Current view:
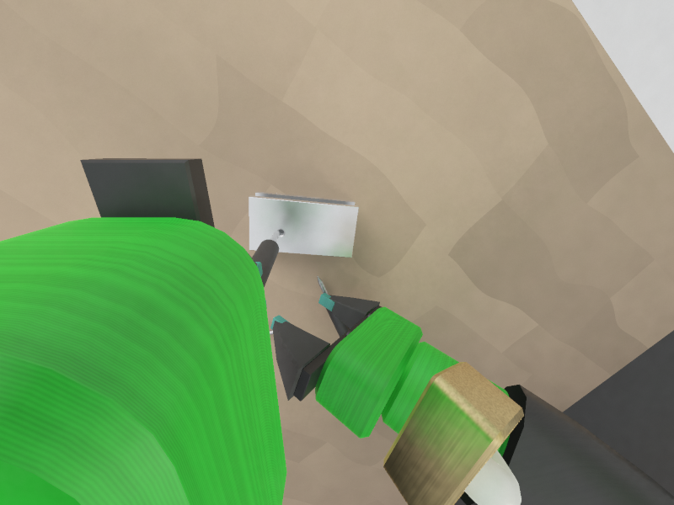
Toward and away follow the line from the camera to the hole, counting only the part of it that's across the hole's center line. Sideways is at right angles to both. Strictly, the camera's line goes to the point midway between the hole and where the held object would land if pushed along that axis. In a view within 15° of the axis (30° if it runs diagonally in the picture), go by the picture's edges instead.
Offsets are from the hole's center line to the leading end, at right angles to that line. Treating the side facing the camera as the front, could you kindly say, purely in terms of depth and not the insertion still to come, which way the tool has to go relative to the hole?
Toward the back

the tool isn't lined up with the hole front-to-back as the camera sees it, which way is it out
forward, toward the camera

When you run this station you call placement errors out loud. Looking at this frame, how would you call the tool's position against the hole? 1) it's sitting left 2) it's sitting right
1

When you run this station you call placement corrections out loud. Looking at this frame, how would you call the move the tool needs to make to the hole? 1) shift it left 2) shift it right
2

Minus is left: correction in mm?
2.3 mm

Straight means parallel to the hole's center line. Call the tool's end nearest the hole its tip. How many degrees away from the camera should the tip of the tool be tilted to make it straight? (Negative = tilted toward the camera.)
2°
